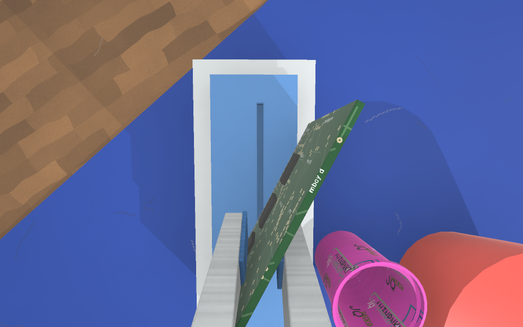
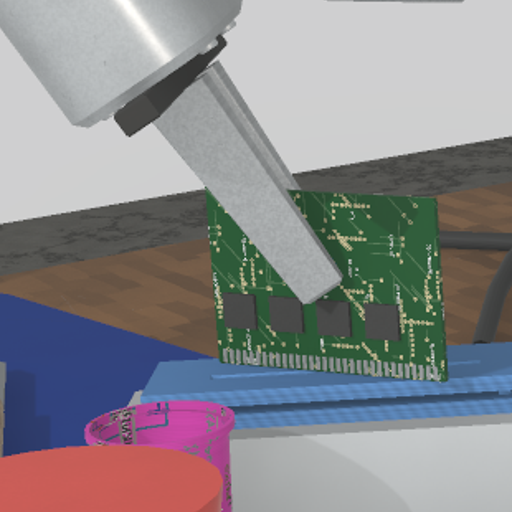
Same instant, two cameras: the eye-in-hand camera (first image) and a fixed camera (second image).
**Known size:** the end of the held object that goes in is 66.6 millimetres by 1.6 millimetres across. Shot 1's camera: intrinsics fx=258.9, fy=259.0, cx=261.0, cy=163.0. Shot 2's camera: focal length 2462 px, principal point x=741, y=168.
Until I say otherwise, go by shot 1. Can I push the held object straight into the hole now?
Not yet. Twist the held object 27.4° anticlockwise, as seen from its tail end. Move the held object 2.3 mm to the left and 3.4 mm toward the top of the picture. Then slide it straight in.
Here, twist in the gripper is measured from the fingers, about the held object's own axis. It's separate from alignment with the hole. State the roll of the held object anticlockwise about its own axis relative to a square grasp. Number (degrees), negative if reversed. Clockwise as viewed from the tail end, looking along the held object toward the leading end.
-27.4
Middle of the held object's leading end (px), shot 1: x=266, y=208
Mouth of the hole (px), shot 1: x=260, y=198
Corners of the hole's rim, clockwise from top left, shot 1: x=256, y=105, x=263, y=105, x=263, y=287, x=257, y=287
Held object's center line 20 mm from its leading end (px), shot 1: x=267, y=225
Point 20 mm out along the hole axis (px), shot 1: x=260, y=212
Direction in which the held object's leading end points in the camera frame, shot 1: [0.00, -0.06, 1.00]
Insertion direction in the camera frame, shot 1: [-0.01, -0.07, 1.00]
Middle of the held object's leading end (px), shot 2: x=331, y=371
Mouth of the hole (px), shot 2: x=346, y=369
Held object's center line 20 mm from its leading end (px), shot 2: x=326, y=294
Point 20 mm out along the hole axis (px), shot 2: x=340, y=293
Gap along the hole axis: 0.3 mm
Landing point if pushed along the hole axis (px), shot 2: x=331, y=373
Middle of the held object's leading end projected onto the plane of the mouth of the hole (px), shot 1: x=266, y=207
